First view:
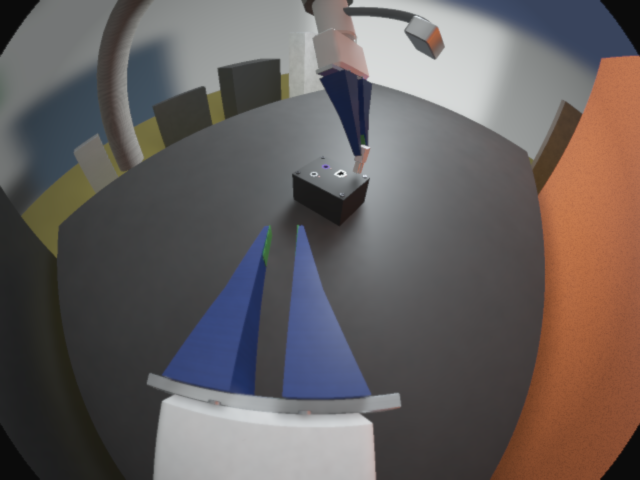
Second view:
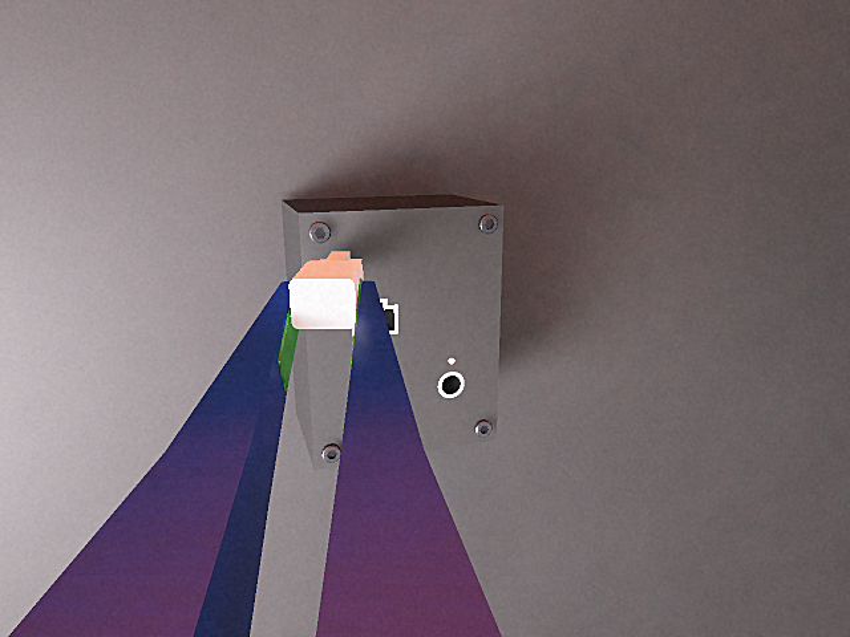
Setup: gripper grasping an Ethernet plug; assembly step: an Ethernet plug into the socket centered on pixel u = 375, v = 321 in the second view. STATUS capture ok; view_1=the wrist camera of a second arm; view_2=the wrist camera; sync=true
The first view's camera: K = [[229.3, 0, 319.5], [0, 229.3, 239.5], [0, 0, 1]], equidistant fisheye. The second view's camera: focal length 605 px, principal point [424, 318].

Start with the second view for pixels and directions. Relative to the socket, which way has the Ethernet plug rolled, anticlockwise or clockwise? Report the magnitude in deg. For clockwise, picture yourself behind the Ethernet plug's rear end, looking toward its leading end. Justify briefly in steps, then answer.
Across its leading end, its midline runs from [321, 270] to [362, 270]
Matched to the socket, that would run from [321, 270] to [362, 270]
So it's rolled about 0°
Answer: 0°

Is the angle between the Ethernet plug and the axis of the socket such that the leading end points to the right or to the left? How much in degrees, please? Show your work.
Leading end at [341, 270]
30 mm back along its center line: [326, 298]
If it were straight, that would be at [367, 294]
The difference has a component of 39.7 px to the left
At about 4.21 px/mm, that's 39.7 / 4.21 = 9.4 mm
Its rear end leans asin(9.4 / 30) = 18° that way, so its leading end points to the right
Answer: 18° right

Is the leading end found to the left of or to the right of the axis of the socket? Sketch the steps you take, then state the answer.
Leading end at [341, 270], socket at [375, 321]
Gap along the axis ≈ 5.5 mm
Pushed straight in, it lands at [338, 266]
Its miss has a component of 35.5 px to the left
Scale that way ≈ 3.32 px/mm
Offset = 35.5 / 3.32 = 10.7 mm
Answer: Left

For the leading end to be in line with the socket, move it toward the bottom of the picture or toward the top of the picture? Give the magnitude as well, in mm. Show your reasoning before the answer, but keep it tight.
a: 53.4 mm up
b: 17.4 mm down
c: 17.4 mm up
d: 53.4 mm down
Leading end at [341, 270], socket at [375, 321]
Gap along the axis ≈ 5.5 mm
Pushed straight in, it lands at [338, 266]
Its miss has a component of 57.2 px toward the top of the picture
Scale that way ≈ 3.28 px/mm
Offset = 57.2 / 3.28 = 17.4 mm
Answer: b
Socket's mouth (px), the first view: [340, 173]
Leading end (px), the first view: [356, 172]
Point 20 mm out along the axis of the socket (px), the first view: [341, 160]
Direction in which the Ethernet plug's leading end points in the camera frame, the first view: [-0.22, 0.79, 0.57]
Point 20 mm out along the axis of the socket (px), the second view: [393, 340]
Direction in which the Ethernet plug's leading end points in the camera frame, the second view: [-0.01, -0.29, 0.96]
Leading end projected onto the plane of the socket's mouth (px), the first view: [356, 175]

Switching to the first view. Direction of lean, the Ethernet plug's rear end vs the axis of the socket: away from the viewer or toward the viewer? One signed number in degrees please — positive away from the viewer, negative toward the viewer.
17
